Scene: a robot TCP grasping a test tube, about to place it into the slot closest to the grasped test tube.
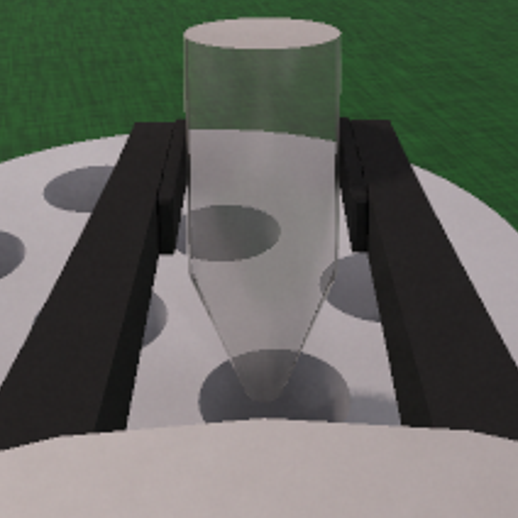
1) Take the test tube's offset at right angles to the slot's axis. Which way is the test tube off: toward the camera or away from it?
Toward the camera, 1.4 mm.
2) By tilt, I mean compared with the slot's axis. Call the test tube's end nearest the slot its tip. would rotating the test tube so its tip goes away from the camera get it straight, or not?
yes
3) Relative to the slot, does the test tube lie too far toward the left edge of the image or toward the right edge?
It lies too far toward the left edge.
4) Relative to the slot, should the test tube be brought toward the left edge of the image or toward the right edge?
It should be brought toward the right edge.
